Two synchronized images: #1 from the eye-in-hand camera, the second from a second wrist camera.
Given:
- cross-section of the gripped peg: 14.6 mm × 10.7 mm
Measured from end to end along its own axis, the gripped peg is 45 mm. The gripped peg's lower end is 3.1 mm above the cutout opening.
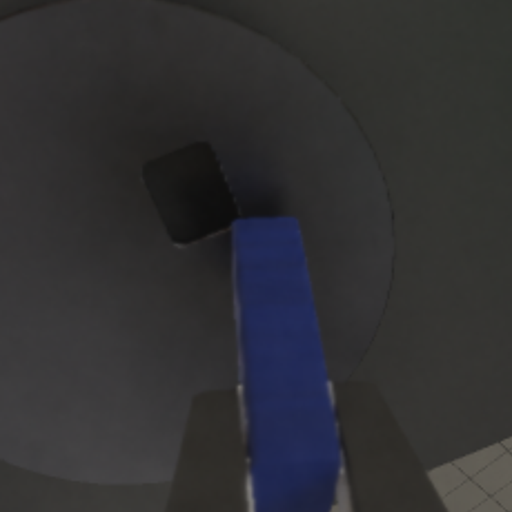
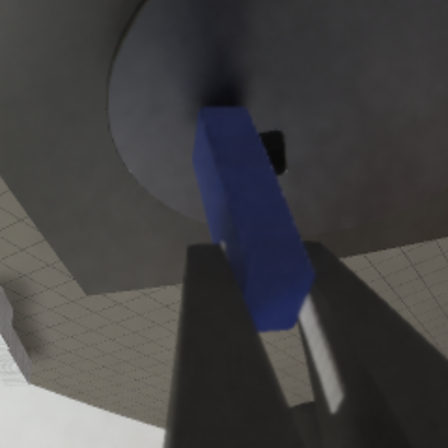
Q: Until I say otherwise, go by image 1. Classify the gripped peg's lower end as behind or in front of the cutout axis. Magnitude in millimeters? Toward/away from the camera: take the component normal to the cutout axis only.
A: 11.7 mm behind
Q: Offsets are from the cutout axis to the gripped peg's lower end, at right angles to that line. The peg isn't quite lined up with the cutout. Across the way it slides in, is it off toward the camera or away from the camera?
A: away
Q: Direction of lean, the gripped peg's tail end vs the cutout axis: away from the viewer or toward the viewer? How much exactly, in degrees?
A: 12° away
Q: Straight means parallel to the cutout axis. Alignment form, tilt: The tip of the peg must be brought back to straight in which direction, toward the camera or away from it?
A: The tip must be brought back 12° away from the camera.
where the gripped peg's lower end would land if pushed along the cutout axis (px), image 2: (218, 125)
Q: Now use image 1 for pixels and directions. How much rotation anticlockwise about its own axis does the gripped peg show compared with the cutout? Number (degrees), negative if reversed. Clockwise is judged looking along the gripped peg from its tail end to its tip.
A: -19
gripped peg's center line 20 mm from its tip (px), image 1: (276, 342)
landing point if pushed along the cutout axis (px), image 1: (261, 244)
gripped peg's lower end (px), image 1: (264, 252)
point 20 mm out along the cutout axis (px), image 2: (271, 230)
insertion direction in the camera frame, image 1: [-0.05, -0.48, 0.88]
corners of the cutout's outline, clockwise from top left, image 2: (228, 139), (282, 129), (287, 173), (237, 182)
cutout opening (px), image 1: (191, 196)
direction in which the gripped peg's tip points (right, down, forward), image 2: [-0.04, -0.60, 0.80]
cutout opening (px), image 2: (259, 157)
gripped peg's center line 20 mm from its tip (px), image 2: (240, 199)
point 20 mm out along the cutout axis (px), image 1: (200, 254)
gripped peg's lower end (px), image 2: (219, 136)
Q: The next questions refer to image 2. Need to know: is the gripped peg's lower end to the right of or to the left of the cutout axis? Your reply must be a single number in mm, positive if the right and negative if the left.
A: -7.9
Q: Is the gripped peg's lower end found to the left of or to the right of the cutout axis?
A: left
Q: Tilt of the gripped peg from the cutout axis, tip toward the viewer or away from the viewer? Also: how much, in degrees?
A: 11° away
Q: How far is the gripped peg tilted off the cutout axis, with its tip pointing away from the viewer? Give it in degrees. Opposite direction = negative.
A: 11
